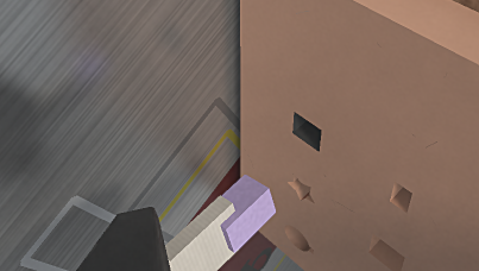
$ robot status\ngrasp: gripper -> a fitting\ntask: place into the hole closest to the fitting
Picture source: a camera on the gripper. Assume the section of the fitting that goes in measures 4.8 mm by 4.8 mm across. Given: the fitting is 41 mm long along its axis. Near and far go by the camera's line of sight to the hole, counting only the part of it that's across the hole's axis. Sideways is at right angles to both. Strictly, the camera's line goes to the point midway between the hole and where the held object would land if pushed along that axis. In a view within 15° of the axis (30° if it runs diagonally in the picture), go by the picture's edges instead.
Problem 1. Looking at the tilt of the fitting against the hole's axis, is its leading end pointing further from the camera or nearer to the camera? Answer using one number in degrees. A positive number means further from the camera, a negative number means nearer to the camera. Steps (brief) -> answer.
Leading end at (260, 192)
10 mm back along its center line: (212, 238)
If it were straight, that would be at (212, 237)
The difference has a component of 1.0 px further from the camera
At about 2.52 px/mm, that's 1.0 / 2.52 = 0.4 mm
Its rear end leans asin(0.4 / 10) = 2° that way, so its leading end points nearer to the camera
=> -2
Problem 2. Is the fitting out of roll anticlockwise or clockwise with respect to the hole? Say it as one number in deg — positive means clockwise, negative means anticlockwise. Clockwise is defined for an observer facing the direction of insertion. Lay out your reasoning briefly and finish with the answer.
Across its leading end, its midline runs from (249, 185) to (273, 199)
Matched to the hole, that would run from (248, 182) to (273, 203)
So it's rolled about 16° anticlockwise
=> -16
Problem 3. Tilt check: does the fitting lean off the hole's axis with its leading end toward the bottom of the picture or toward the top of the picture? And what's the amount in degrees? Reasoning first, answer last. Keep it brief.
Leading end at (260, 192)
10 mm back along its center line: (212, 238)
If it were straight, that would be at (212, 237)
The difference has a component of 1.0 px toward the bottom of the picture
At about 7.64 px/mm, that's 1.0 / 7.64 = 0.1 mm
Its rear end leans asin(0.1 / 10) = 1° that way, so its leading end points toward the top of the picture
=> up, 1 degree
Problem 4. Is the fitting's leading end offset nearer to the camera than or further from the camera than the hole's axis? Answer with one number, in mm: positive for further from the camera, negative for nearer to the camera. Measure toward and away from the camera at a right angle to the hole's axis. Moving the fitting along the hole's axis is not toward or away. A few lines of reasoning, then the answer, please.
Leading end at (260, 192), hole at (306, 131)
Gap along the axis ≈ 14.4 mm
Pushed straight in, it lands at (322, 136)
Its miss has a component of 8.6 px nearer to the camera
Scale that way ≈ 3.35 px/mm
Offset = 8.6 / 3.35 = 2.6 mm
=> -2.6
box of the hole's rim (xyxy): [292, 111, 321, 152]
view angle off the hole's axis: 58 degrees
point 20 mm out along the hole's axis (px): (219, 209)
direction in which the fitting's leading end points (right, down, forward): [0.74, -0.49, 0.46]
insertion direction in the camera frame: [0.74, -0.46, 0.49]
